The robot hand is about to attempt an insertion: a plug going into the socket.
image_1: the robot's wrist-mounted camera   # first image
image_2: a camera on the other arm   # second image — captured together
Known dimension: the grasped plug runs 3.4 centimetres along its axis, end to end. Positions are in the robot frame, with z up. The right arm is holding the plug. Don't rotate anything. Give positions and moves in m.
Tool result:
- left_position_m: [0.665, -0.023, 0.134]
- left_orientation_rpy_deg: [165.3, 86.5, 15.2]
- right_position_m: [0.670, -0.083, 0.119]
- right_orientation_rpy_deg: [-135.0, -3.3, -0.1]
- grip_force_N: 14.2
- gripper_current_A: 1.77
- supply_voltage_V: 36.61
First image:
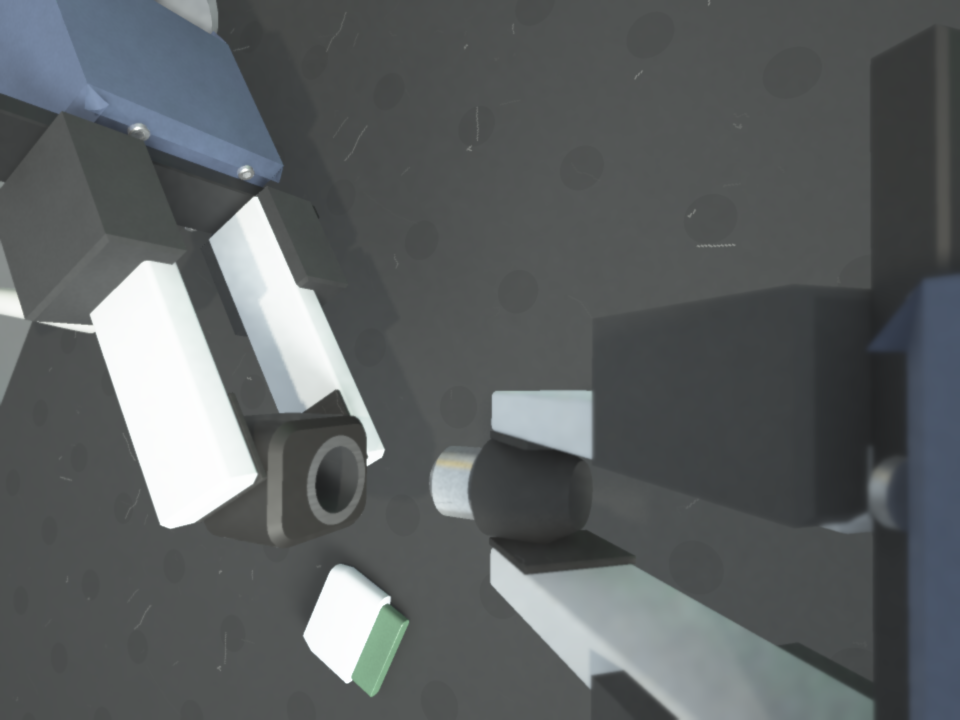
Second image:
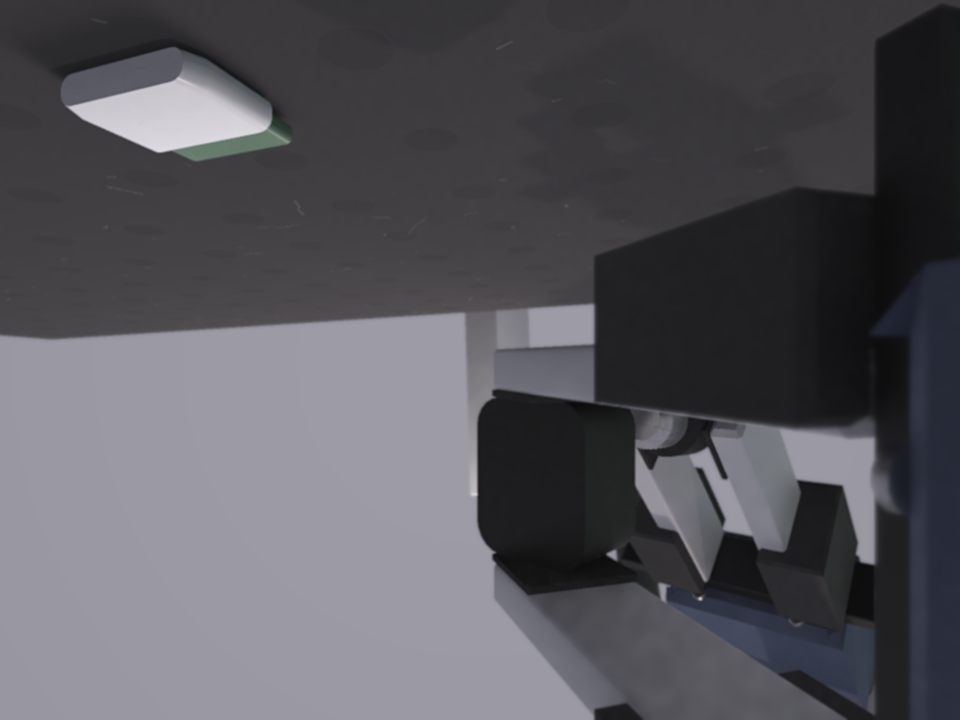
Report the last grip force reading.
14.2 N

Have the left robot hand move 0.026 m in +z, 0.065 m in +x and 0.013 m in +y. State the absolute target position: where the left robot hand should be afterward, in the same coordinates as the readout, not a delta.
[0.730, -0.010, 0.160]
